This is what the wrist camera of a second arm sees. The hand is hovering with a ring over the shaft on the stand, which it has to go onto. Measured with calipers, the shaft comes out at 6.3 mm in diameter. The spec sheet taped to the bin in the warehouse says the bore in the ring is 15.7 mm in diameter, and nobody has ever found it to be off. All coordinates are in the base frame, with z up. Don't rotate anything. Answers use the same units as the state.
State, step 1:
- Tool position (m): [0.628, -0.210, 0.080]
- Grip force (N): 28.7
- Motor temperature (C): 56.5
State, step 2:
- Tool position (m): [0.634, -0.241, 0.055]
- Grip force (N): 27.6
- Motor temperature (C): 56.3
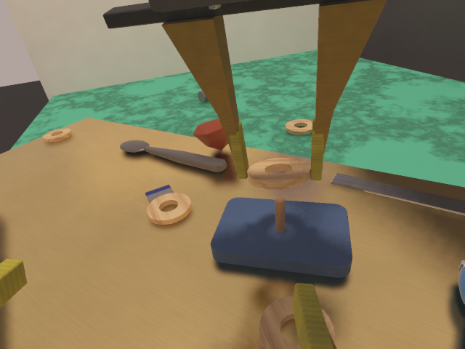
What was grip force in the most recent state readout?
27.6 N
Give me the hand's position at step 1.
[0.628, -0.210, 0.080]
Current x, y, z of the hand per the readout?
[0.634, -0.241, 0.055]
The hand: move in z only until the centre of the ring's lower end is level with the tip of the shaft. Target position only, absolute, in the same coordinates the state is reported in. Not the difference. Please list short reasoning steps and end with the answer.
Now at [0.634, -0.241, 0.055]
Move by [0.000, 0.000, -0.018]
x: 0.634 + 0.000 = 0.634
y: -0.241 + 0.000 = -0.241
z: 0.055 - 0.018 = 0.037
=> [0.634, -0.241, 0.037]
